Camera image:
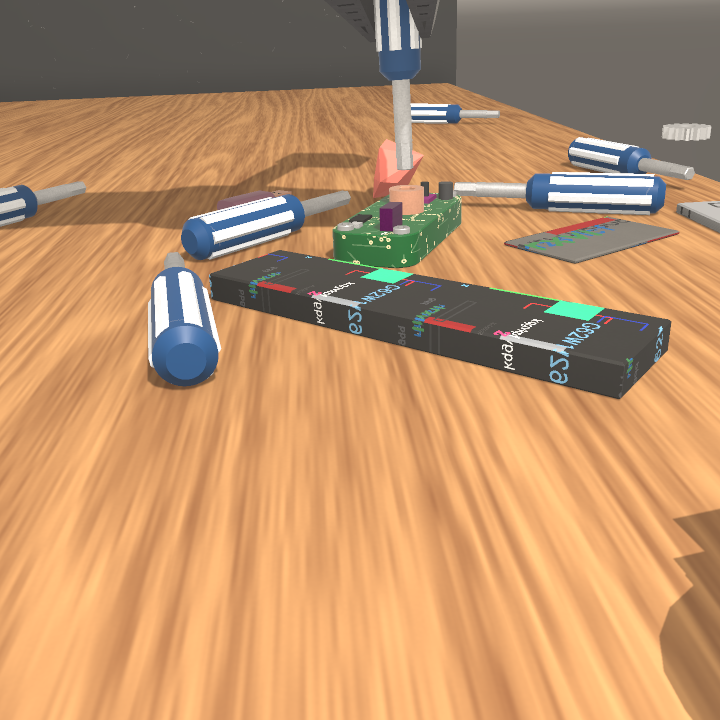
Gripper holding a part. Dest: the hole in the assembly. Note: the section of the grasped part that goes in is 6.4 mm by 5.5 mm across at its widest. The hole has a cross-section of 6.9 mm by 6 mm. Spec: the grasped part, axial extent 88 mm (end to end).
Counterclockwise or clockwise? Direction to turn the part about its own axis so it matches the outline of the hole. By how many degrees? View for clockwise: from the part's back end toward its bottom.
Can't tell exactly from this view: somewhere between 6° clockwise and 23° counterclockwise. I'd look again from closer, or from another side.
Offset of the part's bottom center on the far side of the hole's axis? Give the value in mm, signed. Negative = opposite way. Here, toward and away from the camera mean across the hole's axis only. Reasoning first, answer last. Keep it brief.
Bottom at (405, 169), hole at (406, 188)
Gap along the axis ≈ 6.0 mm
Pushed straight in, it lands at (405, 185)
Its miss has a component of 2.8 px away from the camera
Scale that way ≈ 0.5 px/mm
Offset = 2.8 / 0.5 = 5.6 mm
=> +5.6
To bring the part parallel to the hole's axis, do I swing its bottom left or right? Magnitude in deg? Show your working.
Bottom at (405, 169)
50 mm back along its center line: (398, 25)
If it were straight, that would be at (403, 25)
The difference has a component of 5.1 px left
At about 2.84 px/mm, that's 5.1 / 2.84 = 1.8 mm
Its back end leans asin(1.8 / 50) = 2° that way, so its bottom points right
=> left, 2°
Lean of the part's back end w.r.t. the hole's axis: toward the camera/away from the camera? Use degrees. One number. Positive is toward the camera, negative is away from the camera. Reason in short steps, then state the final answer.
If it were straight, the part would be seen about 81° from end-on
It's seen about 82° from end-on
Its back end leans 82 - 81 = 1° away from the camera, so its bottom points toward the camera
=> -1
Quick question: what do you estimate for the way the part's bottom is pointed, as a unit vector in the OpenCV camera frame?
[0.07, 0.92, 0.38]
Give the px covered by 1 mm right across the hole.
2.7
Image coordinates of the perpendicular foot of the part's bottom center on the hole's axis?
(406, 171)
